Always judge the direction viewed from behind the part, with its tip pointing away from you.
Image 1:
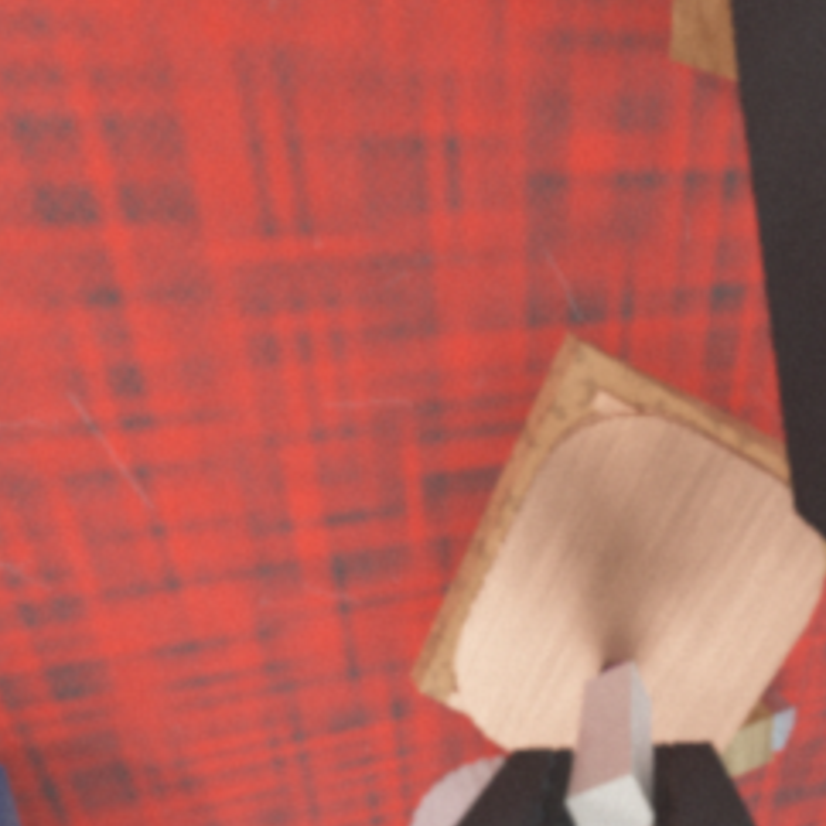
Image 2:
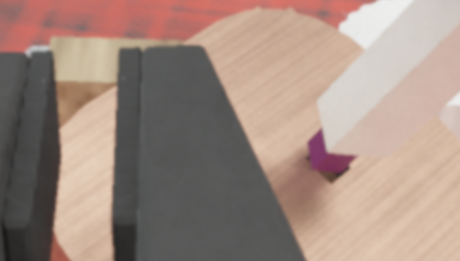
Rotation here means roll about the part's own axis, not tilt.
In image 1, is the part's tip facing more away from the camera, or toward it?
away
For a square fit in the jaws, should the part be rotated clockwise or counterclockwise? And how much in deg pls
clockwise, 21 deg
